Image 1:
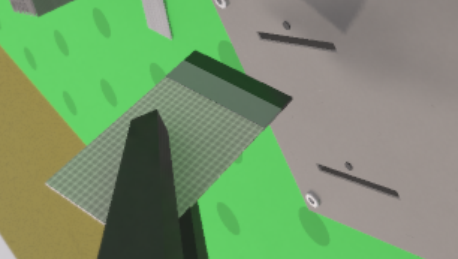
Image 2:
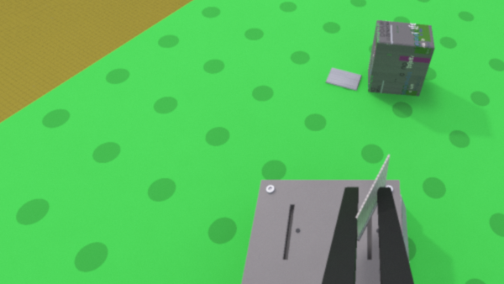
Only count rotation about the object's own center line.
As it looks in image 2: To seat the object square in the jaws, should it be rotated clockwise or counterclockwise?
counterclockwise

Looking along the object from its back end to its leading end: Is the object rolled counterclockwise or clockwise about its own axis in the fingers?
clockwise

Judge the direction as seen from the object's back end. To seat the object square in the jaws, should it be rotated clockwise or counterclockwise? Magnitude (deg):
counterclockwise, 27.4°
